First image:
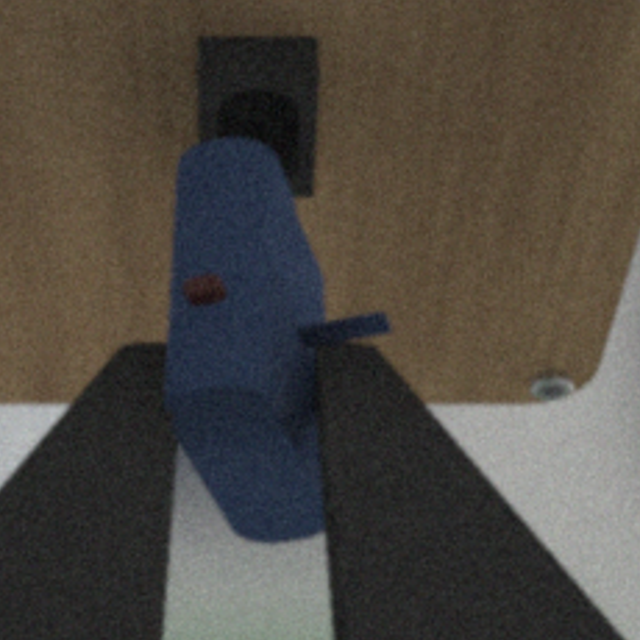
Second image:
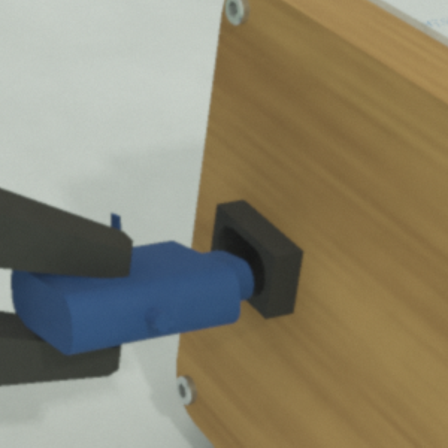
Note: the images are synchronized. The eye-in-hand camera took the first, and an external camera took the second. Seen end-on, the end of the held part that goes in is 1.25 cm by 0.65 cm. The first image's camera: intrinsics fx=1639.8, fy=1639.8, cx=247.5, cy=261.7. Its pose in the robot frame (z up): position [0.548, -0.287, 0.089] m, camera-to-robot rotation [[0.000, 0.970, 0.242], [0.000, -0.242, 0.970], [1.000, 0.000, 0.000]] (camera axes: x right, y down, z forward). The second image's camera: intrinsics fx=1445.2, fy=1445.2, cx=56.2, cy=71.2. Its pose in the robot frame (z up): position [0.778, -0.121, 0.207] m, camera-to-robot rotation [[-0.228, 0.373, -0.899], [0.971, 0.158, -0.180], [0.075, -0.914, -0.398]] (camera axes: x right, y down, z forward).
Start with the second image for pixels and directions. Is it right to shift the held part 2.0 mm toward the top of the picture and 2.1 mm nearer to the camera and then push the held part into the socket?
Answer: Not yet. That move goes the wrong way. Swing the held part's rear end 3° nearer to the camera, pivoting on its tip. Turn it 17° clockwise, as seen from its rear end. Shift the held part 2.0 mm toward the top of the picture and 2.1 mm further from the camera. Then guide it straight in.

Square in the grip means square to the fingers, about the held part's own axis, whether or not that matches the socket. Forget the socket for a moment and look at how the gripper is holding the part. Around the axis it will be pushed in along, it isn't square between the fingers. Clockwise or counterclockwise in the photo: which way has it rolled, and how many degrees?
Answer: counterclockwise, 17 degrees

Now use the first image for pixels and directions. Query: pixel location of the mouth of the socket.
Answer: (257, 140)

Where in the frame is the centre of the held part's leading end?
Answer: (253, 181)

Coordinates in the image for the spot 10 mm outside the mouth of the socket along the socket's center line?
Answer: (258, 220)

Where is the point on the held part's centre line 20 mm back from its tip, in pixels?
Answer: (251, 345)

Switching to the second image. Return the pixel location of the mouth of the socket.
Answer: (240, 260)

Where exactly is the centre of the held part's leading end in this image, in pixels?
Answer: (234, 274)

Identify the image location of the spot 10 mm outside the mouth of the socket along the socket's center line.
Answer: (186, 271)

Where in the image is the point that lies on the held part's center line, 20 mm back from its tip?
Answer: (119, 294)

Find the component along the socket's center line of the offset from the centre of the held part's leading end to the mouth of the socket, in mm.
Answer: 2.9

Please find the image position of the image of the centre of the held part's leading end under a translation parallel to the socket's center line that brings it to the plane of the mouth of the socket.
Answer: (249, 271)

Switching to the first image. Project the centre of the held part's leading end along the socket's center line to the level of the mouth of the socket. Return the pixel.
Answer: (253, 159)

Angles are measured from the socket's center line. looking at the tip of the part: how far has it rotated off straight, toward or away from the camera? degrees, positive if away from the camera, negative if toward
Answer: +3°

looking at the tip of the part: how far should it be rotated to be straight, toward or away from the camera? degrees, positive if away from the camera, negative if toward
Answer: -3°
